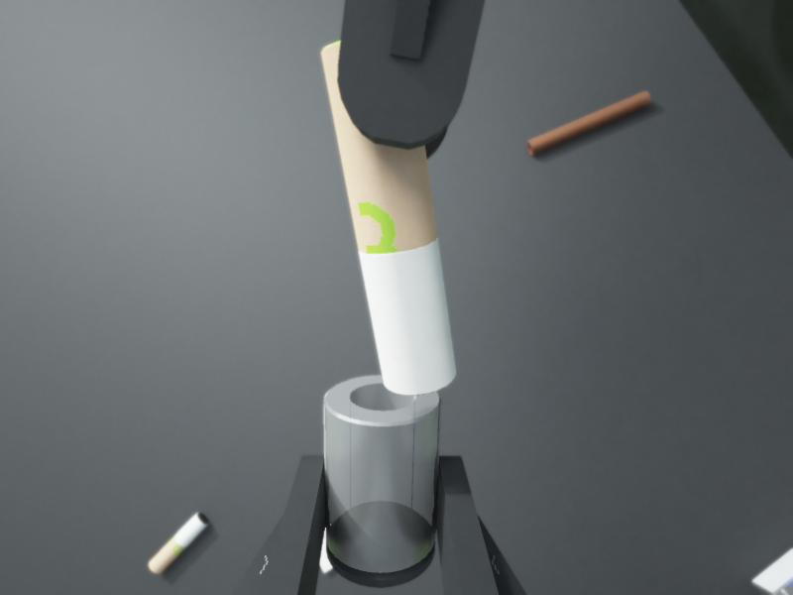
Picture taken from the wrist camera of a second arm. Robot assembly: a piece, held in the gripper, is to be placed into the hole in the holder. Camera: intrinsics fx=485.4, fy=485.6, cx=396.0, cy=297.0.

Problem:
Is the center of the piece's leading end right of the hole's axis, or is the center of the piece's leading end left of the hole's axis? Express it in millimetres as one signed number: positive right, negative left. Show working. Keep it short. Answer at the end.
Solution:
Tip at (420, 378), hole at (382, 396)
Gap along the axis ≈ 7.0 mm
Pushed straight in, it lands at (418, 422)
Its miss has a component of 36.3 px right
Scale that way ≈ 6.39 px/mm
Offset = 36.3 / 6.39 = 5.7 mm
So: 5.7

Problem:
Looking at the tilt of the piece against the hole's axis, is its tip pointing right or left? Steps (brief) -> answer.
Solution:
Tip at (420, 378)
30 mm back along its center line: (385, 165)
If it were straight, that would be at (426, 162)
The difference has a component of 41.7 px left
At about 7.82 px/mm, that's 41.7 / 7.82 = 5.3 mm
Its back end leans asin(5.3 / 30) = 10° that way, so its tip points right
So: Right

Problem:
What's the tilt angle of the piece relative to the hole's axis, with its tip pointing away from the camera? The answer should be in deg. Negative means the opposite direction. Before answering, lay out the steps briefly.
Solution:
If it were straight, the piece would be seen about 68° from end-on
It's seen about 62° from end-on
Its back end leans 68 - 62 = 6° towards the camera, so its tip points away from the camera
So: 6

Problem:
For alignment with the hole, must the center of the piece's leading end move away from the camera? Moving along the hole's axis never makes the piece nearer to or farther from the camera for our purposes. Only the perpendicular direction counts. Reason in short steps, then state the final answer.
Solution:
Tip at (420, 378), hole at (382, 396)
Gap along the axis ≈ 7.0 mm
Pushed straight in, it lands at (418, 422)
Its miss has a component of 25.5 px towards the camera
Scale that way ≈ 2.83 px/mm
Offset = 25.5 / 2.83 = 9.0 mm
So: Yes

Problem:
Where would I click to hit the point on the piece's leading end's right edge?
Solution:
(454, 373)

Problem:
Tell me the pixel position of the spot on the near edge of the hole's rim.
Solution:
(381, 410)

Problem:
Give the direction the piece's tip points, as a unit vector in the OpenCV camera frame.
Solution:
[0.16, 0.94, 0.31]

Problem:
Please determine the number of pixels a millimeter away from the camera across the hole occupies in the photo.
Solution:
2.5
